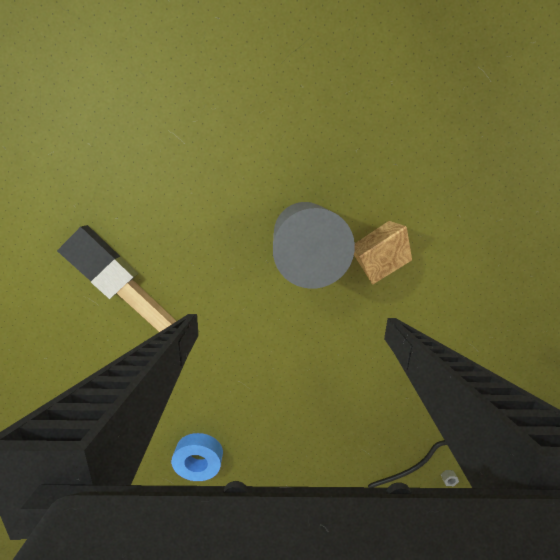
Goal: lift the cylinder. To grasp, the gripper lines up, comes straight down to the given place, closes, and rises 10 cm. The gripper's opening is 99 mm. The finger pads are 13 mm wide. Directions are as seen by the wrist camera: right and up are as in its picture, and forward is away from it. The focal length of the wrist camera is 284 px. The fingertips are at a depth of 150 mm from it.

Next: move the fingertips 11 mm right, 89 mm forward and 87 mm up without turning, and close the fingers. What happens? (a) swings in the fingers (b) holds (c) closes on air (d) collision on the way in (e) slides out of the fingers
e

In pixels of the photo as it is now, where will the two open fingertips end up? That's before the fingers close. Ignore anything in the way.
(242, 203) and (359, 207)

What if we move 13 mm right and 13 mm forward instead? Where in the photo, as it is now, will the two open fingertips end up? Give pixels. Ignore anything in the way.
(226, 321) and (399, 324)

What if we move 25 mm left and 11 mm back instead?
(140, 328) and (343, 332)

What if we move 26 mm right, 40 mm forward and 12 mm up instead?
(254, 296) and (401, 299)

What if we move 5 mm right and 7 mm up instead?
(208, 311) and (395, 315)

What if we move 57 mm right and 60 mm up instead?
(306, 209) and (492, 215)

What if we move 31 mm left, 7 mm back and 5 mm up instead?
(131, 316) and (329, 320)

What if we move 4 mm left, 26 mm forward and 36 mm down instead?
(203, 376) and (364, 378)

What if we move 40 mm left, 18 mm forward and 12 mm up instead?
(139, 299) and (307, 303)
